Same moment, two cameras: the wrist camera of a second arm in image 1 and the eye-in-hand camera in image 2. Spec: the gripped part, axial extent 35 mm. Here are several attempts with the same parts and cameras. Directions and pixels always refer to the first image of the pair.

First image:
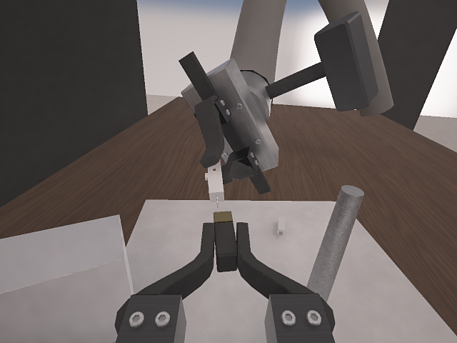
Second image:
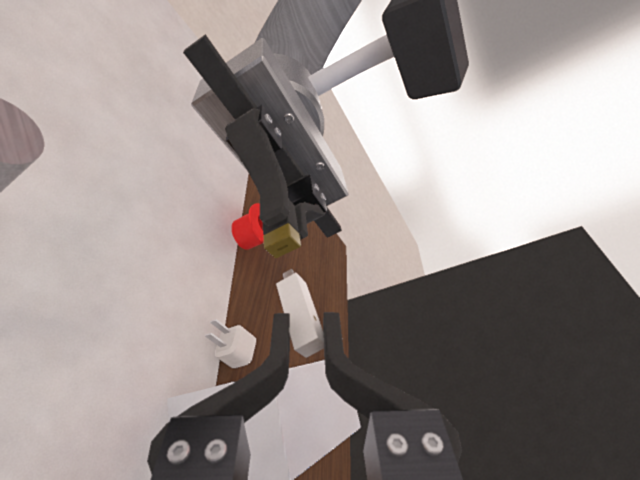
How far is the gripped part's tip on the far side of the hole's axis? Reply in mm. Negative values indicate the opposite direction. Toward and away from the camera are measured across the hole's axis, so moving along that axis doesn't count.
-0.1
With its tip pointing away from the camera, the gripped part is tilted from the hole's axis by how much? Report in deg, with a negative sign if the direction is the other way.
9
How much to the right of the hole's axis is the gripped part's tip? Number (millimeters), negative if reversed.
-1.8
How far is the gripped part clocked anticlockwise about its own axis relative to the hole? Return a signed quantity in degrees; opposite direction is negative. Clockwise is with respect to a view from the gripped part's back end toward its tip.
-3

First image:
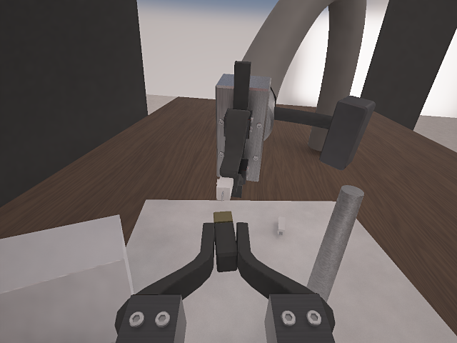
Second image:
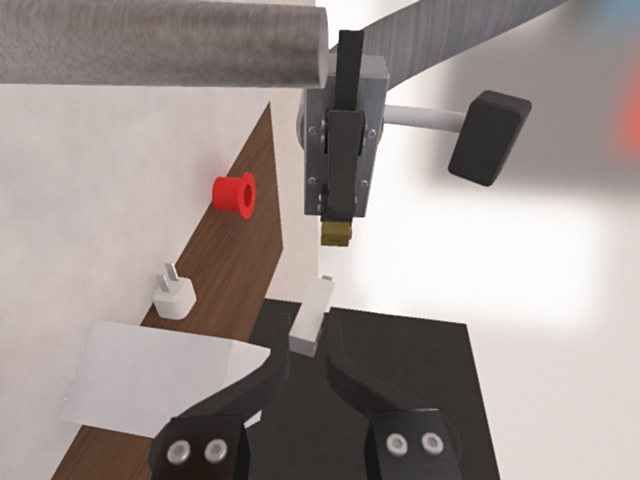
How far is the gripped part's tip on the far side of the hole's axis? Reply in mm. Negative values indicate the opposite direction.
2.9
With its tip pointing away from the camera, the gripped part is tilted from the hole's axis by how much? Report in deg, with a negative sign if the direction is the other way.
-15
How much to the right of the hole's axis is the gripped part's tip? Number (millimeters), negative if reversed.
1.2
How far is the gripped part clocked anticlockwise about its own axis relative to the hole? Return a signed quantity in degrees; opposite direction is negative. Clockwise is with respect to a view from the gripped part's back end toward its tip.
0

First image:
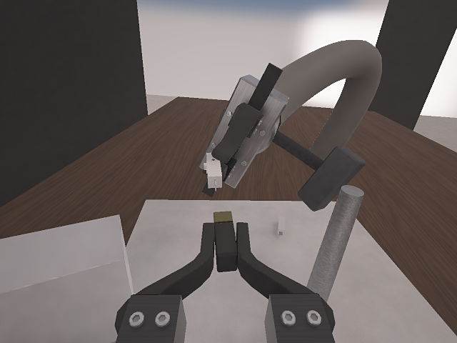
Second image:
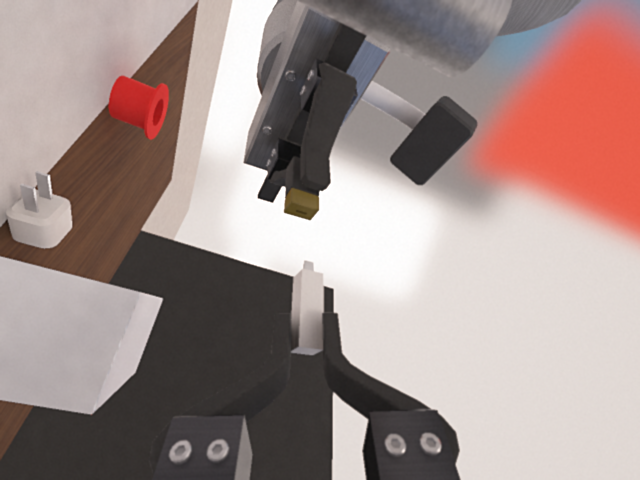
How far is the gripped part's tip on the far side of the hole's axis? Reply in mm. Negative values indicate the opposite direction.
-5.2
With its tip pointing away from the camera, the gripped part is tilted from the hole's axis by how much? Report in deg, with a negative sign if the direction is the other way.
0
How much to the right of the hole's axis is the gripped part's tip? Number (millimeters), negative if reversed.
-1.9
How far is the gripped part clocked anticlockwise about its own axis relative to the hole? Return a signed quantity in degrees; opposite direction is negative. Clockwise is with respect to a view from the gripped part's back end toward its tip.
1
